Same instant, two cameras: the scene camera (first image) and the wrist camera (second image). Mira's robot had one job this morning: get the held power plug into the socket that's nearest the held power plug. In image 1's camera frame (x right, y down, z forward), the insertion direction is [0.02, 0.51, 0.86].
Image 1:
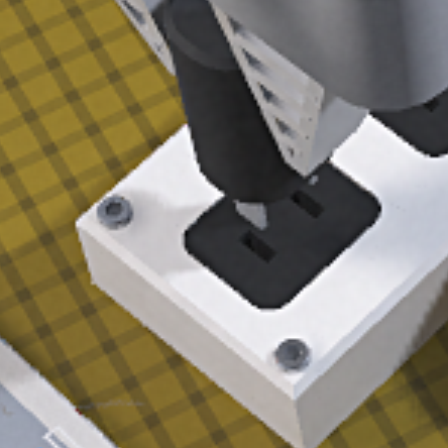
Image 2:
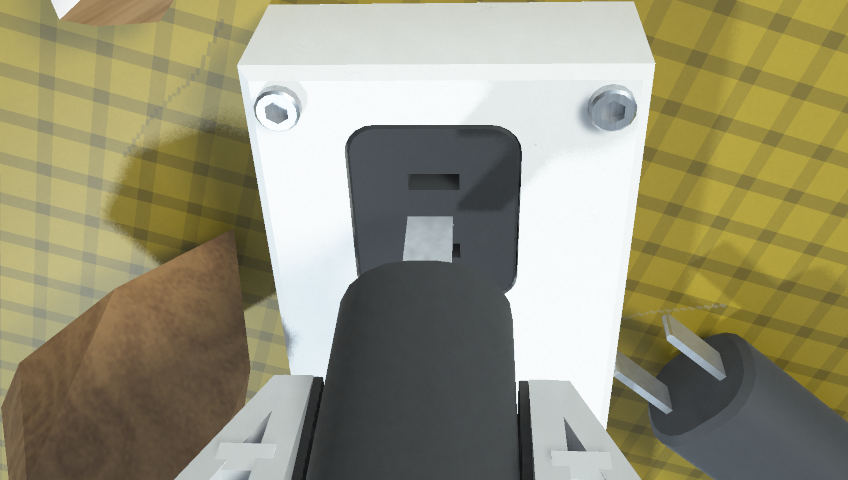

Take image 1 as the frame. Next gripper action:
It's lined up and straight, so push it straight in.
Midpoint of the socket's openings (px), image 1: (282, 224)
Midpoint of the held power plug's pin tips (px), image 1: (277, 196)
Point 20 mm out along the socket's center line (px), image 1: (270, 165)
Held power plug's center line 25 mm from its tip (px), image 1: (261, 119)
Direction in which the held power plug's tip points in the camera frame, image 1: [0.03, 0.52, 0.86]
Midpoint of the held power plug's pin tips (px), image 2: (431, 255)
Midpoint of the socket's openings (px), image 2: (434, 217)
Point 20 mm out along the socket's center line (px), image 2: (427, 303)
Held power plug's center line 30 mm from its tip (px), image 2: (420, 412)
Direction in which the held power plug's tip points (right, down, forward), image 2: [0.05, -0.60, 0.80]
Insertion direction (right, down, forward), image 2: [0.06, -0.60, 0.80]
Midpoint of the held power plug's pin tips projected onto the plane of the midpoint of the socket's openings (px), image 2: (435, 217)
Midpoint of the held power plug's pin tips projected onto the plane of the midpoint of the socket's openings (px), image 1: (282, 223)
